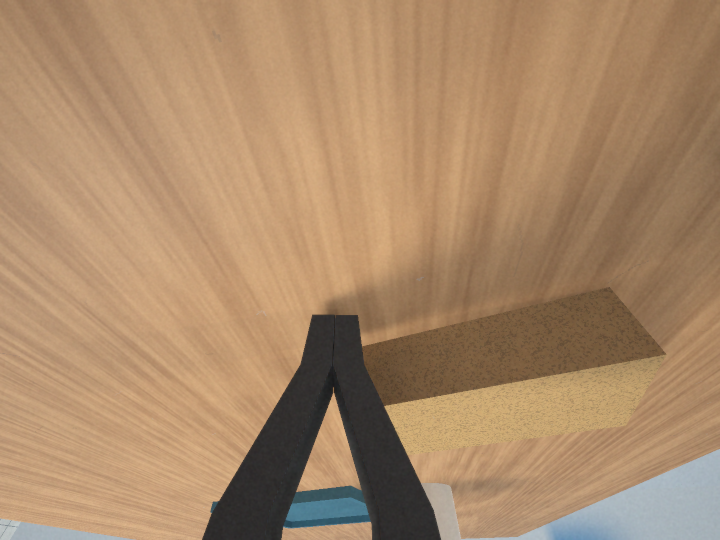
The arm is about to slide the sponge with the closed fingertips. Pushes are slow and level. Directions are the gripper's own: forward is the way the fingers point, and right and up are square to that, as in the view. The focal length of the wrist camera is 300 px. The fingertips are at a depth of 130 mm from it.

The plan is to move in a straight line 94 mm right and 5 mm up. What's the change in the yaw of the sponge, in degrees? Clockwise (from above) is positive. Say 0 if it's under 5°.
13

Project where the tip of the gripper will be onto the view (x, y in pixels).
[552, 326]

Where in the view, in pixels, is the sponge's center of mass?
[491, 385]

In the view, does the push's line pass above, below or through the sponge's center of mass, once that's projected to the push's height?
Above it
